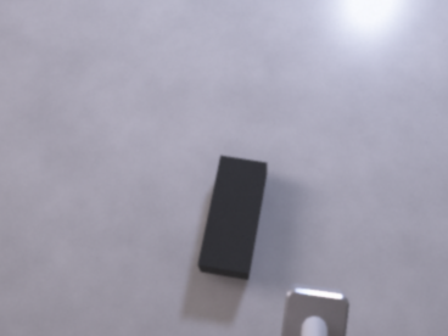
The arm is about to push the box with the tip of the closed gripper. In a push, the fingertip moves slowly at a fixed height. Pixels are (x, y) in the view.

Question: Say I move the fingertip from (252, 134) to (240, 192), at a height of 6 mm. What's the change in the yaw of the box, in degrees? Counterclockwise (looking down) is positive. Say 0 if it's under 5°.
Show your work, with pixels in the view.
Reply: In the view, it goes mostly down.
The center of mass is at (234, 216).
The push's line passes through the center of mass.
Pushing down, through the center of mass, slides it with almost no turn.
Answer: 0
